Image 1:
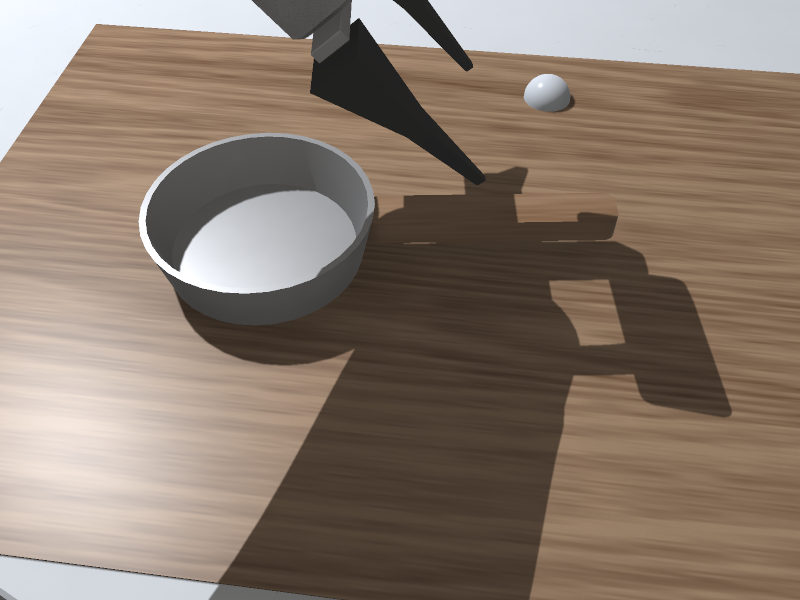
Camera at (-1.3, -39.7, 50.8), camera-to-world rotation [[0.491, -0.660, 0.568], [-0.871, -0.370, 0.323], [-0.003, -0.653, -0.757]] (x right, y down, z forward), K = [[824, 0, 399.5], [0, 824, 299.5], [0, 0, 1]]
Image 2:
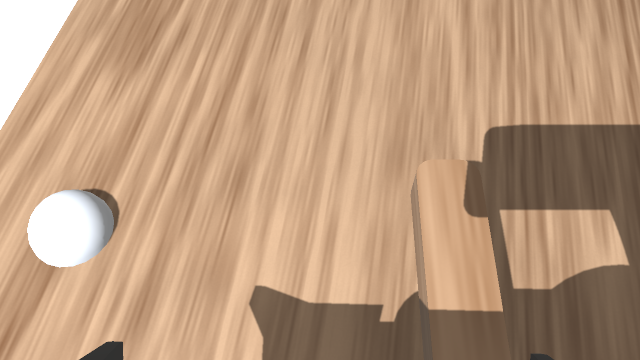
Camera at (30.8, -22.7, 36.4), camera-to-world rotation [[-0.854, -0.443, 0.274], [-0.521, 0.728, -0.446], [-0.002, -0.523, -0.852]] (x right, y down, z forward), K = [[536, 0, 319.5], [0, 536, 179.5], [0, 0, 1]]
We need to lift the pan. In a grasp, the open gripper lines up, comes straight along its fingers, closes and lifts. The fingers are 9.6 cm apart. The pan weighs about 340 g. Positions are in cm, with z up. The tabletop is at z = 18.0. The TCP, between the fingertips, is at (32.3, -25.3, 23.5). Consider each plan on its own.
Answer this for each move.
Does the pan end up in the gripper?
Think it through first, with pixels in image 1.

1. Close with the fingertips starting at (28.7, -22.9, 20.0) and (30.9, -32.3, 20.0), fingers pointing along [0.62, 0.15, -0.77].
Open fingertips: (404, 194) and (576, 227)
Their height above the table: 2.0 cm
Way in: a finger hits the pan at (578, 221).
Answer: No

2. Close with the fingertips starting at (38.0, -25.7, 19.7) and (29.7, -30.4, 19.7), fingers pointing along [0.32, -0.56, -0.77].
Open fingertips: (517, 122) and (535, 232)
Their height above the table: 1.7 cm
Way in: a finger hits the pan at (515, 220).
Answer: No
